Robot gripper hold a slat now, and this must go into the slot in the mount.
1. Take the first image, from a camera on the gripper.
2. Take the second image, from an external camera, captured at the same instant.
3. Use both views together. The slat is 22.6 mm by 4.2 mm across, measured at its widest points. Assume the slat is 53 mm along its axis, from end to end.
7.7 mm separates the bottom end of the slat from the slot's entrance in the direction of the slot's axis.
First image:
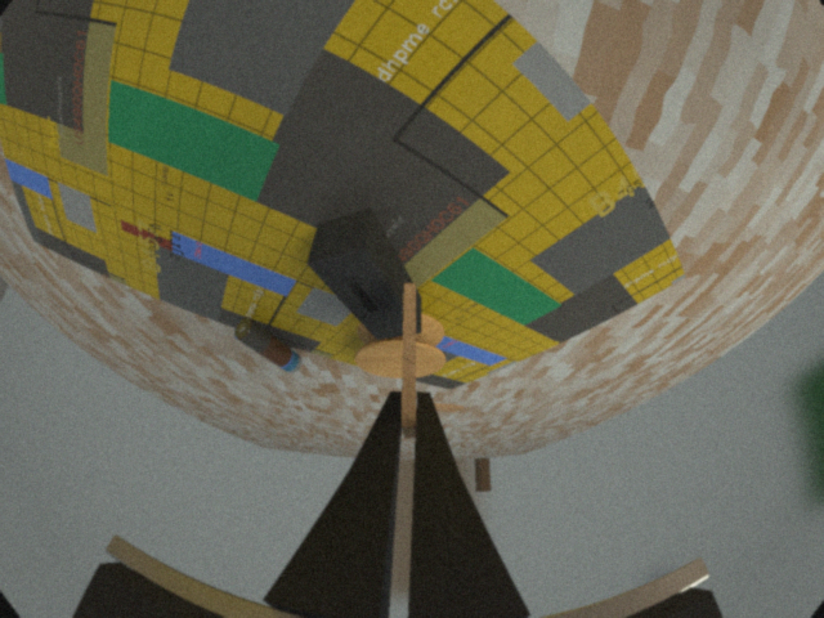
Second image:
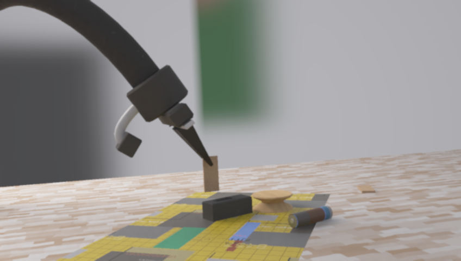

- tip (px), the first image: [410, 300]
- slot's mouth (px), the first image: [363, 298]
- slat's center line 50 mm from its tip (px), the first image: [409, 425]
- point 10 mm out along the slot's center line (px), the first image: [361, 318]
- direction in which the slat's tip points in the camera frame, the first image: [0.00, -0.83, 0.55]
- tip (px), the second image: [211, 191]
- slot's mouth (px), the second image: [222, 198]
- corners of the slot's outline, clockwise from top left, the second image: [214, 199], [228, 196], [230, 197], [216, 199]
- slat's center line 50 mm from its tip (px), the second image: [210, 158]
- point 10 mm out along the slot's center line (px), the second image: [222, 191]
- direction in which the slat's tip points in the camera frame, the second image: [0.05, 1.00, 0.04]
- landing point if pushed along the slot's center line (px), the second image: [211, 196]
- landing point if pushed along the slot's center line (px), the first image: [410, 284]

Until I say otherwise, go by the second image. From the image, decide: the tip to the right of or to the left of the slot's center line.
left

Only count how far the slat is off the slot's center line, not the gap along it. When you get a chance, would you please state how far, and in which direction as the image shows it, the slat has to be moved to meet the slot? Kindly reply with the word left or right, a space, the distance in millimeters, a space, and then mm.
right 15.5 mm

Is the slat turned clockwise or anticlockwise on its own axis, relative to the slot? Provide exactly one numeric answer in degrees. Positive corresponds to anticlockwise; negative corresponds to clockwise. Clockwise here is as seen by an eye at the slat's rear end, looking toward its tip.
-18

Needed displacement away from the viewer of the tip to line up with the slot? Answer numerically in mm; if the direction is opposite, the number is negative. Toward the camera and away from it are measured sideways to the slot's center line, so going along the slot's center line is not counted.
-17.7

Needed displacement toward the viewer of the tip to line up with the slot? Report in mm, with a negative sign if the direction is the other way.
17.7

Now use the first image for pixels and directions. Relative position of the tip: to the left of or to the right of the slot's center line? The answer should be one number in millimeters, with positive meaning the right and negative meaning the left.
19.9

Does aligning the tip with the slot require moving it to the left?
yes
